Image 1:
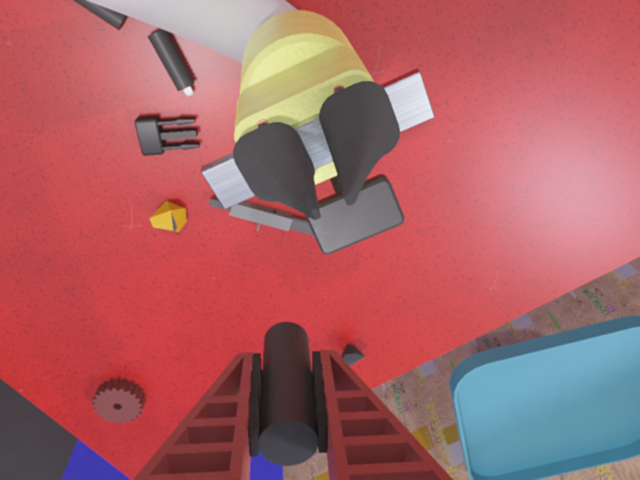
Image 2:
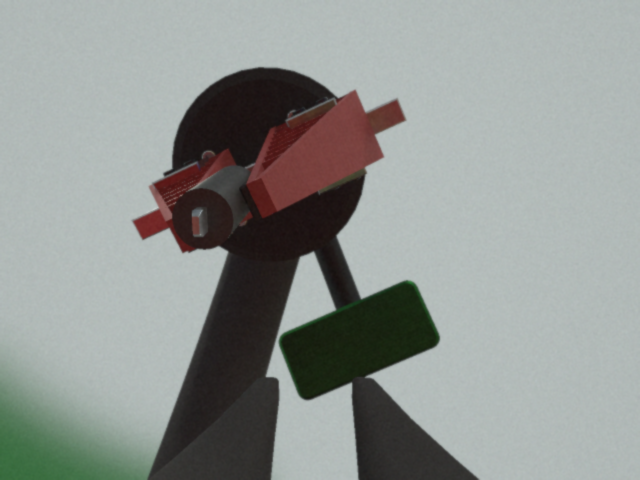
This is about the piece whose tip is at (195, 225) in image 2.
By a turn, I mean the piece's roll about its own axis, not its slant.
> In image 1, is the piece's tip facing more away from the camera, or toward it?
away

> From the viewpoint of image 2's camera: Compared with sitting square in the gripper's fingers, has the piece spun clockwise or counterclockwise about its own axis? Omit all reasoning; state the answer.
clockwise

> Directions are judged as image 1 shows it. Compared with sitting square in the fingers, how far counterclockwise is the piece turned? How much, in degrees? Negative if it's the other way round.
24
